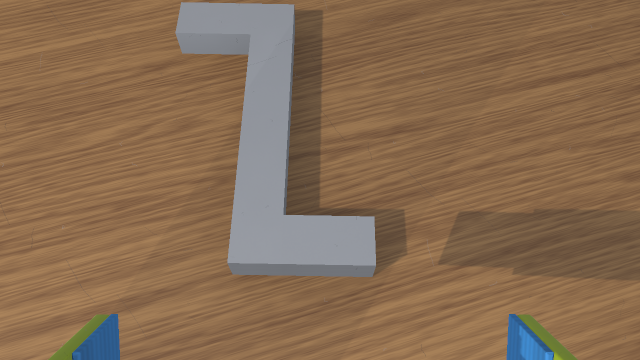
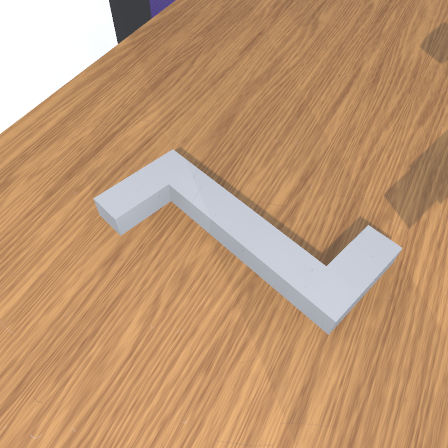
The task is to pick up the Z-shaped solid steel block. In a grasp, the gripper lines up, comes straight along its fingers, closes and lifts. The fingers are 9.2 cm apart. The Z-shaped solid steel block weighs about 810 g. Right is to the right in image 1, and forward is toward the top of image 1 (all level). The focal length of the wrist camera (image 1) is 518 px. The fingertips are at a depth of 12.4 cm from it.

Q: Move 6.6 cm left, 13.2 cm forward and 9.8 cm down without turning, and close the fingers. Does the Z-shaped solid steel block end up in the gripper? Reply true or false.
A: false

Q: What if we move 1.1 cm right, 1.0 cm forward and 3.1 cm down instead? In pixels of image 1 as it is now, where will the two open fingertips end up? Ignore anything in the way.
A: (196, 339) and (501, 339)

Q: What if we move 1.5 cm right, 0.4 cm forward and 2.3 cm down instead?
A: (205, 355) and (531, 355)

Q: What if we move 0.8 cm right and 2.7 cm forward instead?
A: (168, 251) and (518, 251)

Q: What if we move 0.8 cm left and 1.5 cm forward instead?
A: (99, 295) and (465, 295)

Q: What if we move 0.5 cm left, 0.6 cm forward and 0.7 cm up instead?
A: (93, 325) and (491, 325)
